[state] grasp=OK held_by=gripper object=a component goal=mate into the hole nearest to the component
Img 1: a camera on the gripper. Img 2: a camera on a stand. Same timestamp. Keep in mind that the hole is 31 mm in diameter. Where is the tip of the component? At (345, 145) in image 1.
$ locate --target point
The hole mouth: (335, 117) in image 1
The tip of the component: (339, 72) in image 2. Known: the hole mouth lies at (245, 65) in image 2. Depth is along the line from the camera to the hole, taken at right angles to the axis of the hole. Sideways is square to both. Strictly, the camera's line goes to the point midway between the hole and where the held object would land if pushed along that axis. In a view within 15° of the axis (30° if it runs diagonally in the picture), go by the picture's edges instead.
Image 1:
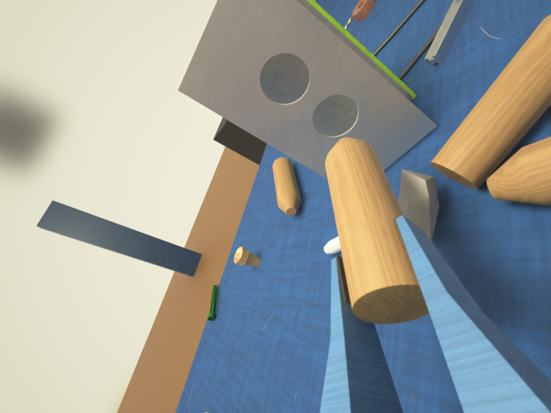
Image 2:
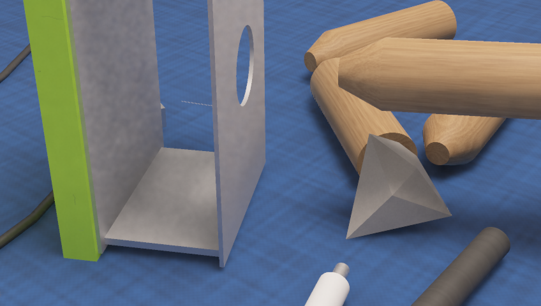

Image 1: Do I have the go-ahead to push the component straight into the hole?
Yes. It's lined up and straight, so push it straight in.
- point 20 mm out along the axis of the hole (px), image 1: (340, 132)
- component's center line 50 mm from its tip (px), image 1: (363, 204)
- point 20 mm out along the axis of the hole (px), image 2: (297, 69)
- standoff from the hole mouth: 36.1 mm
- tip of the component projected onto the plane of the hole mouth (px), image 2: (245, 65)
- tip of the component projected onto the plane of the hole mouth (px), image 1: (335, 116)
